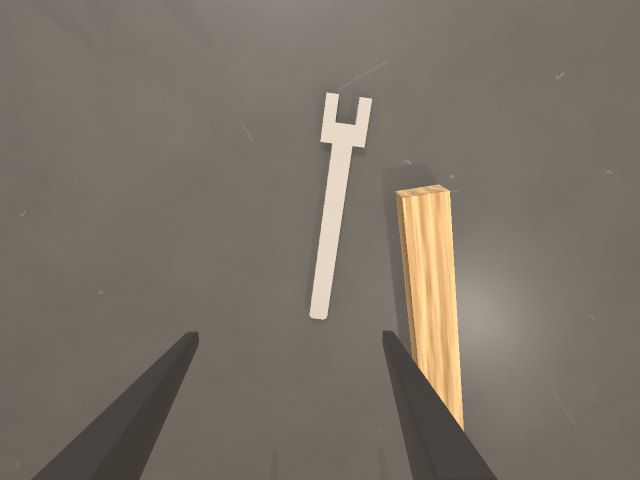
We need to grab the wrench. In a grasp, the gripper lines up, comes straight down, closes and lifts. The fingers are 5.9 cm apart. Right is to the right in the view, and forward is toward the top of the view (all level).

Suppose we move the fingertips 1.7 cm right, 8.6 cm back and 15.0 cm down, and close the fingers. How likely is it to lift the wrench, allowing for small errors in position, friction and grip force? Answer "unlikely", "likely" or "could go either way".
unlikely
